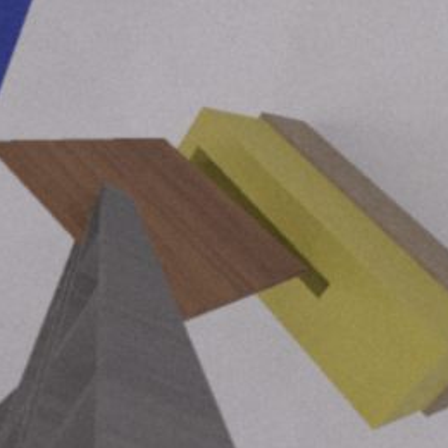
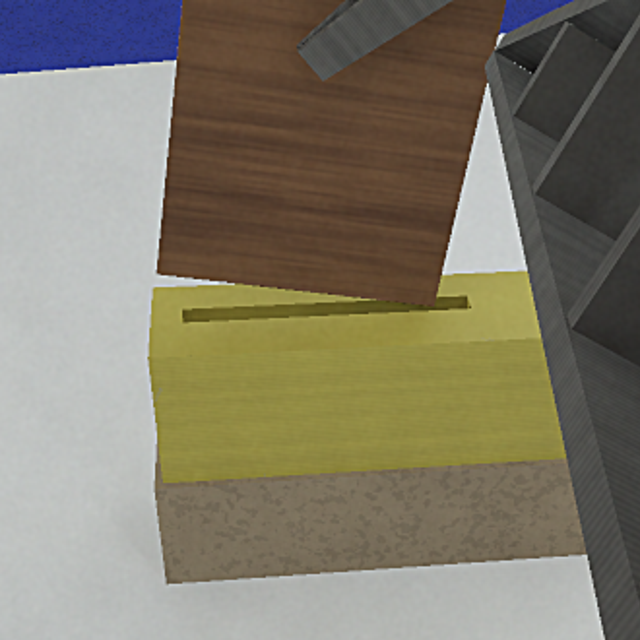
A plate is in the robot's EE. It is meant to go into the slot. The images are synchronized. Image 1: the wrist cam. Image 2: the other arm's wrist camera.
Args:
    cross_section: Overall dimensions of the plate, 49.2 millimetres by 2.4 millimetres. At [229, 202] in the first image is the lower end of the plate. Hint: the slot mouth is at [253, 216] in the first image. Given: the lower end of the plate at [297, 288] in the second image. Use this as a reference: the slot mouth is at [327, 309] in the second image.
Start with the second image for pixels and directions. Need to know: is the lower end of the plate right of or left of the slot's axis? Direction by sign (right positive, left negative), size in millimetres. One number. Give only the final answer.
-5.1
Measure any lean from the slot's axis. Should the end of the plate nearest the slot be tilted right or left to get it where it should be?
right
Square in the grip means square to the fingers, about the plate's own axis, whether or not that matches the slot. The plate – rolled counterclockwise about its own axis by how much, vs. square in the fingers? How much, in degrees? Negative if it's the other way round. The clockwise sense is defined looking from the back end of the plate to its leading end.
0
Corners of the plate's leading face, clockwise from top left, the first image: [164, 137], [307, 267], [301, 275], [159, 145]
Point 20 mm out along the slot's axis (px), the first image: [199, 214]
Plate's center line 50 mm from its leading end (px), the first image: [90, 226]
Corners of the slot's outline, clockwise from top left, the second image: [181, 309], [467, 295], [471, 308], [181, 322]
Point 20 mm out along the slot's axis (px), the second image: [324, 205]
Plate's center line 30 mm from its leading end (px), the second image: [324, 127]
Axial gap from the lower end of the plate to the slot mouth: 4.6 mm
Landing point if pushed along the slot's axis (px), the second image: [298, 310]
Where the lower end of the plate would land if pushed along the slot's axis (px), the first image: [240, 203]
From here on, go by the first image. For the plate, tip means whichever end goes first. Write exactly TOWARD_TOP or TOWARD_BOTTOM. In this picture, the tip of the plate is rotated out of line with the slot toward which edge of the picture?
TOWARD_TOP
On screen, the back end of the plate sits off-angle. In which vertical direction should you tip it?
Up
